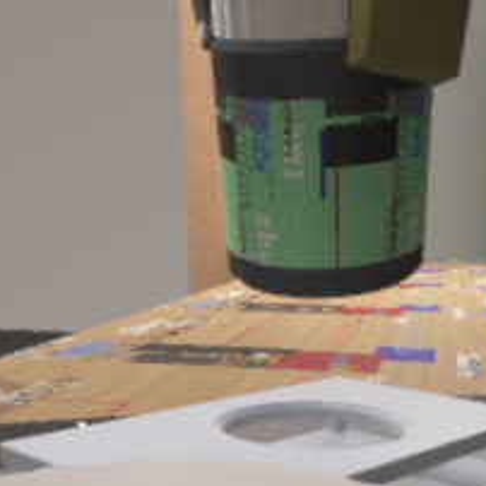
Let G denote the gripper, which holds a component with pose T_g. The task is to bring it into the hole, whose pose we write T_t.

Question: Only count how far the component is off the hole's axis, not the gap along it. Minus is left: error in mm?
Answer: 2 mm
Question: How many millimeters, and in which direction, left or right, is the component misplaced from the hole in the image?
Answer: 2 mm, right
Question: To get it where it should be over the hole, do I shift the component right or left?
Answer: left
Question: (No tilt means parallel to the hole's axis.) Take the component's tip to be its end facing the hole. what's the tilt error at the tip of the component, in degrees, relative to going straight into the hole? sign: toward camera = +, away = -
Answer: -14°
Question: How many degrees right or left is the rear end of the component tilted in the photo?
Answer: 3° left.
